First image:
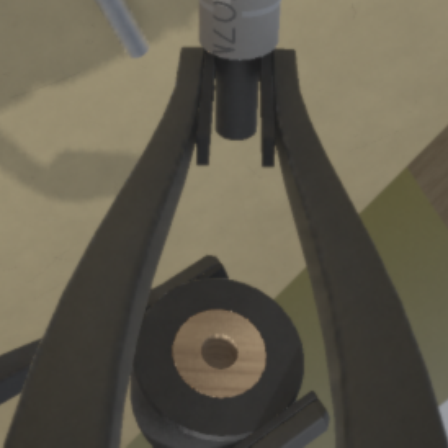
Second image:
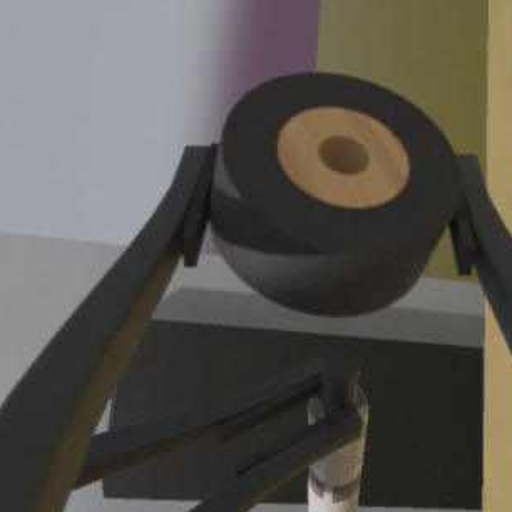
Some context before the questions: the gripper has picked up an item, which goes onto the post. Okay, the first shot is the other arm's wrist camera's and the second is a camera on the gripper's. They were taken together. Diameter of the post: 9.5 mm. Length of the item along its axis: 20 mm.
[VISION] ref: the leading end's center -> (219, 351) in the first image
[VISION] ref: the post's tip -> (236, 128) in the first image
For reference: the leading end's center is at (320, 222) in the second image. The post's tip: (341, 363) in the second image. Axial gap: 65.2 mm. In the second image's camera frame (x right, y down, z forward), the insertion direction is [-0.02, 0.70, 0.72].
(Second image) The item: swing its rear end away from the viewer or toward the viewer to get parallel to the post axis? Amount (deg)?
0 degrees

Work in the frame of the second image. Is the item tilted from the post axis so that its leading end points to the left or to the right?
Left

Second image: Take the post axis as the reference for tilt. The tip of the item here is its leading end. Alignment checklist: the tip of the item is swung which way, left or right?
left

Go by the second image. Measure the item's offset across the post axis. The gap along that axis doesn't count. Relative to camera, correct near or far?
Far

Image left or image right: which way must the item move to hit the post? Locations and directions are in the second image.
Image right
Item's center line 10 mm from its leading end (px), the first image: (215, 370)
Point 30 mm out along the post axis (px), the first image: (233, 227)
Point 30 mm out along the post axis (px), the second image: (345, 297)
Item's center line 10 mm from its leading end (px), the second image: (332, 189)
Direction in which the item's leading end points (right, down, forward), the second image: [-0.22, 0.67, 0.71]
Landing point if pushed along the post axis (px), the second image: (317, 384)
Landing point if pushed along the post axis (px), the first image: (223, 150)

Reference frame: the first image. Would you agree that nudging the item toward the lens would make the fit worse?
Yes

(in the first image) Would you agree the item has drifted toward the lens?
Yes
